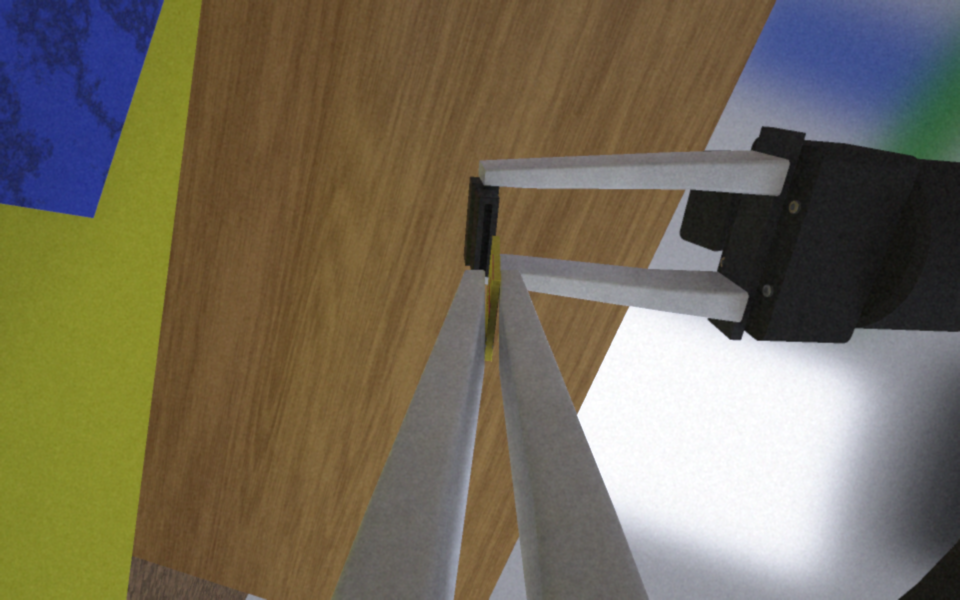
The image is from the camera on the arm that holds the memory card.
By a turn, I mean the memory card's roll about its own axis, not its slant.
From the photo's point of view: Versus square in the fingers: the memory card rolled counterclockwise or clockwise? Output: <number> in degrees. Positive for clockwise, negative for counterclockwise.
5
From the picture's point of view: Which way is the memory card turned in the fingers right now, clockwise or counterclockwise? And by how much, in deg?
Clockwise, 5°
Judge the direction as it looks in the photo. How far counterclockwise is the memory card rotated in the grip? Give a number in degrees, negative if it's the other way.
-5
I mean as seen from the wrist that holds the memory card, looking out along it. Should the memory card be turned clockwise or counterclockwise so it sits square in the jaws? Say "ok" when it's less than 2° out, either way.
Counterclockwise
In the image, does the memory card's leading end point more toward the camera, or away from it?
Away
